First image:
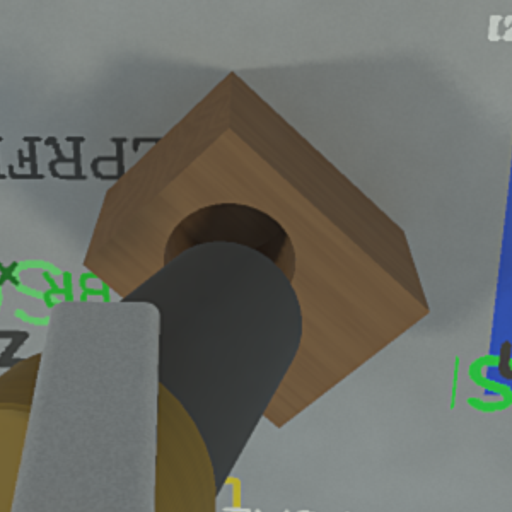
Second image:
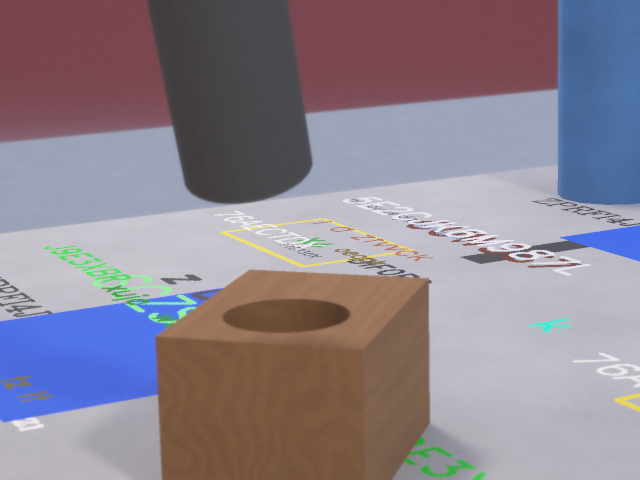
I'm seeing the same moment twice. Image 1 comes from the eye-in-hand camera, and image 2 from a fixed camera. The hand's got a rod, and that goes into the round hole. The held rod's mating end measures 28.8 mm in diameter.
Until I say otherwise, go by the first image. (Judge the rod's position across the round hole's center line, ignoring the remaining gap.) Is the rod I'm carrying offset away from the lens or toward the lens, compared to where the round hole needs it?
It's offset toward the lens.

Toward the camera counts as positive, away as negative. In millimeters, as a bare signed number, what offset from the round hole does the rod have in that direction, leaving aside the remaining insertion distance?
8.5

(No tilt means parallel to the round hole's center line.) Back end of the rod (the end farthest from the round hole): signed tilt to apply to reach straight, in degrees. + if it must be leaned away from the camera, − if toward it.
15°

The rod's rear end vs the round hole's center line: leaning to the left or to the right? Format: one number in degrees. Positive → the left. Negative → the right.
15

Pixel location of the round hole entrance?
x=229, y=262

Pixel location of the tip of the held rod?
x=225, y=317

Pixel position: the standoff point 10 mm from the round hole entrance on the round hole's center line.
x=228, y=286

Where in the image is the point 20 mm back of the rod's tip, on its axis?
x=192, y=355

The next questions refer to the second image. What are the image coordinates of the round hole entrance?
x=286, y=315

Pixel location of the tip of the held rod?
x=248, y=170

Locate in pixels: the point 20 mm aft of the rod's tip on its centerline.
x=233, y=89

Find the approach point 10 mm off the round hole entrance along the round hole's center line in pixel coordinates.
x=285, y=272

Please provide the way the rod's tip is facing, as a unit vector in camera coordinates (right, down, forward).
[0.13, 0.84, 0.53]

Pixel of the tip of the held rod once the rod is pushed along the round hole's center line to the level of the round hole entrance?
x=253, y=320

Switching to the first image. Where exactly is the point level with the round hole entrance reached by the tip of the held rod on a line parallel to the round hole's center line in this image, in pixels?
x=229, y=228

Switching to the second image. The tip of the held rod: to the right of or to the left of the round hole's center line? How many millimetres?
left, 7.6 mm

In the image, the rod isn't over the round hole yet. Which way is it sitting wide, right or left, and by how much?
Left, 7.6 mm
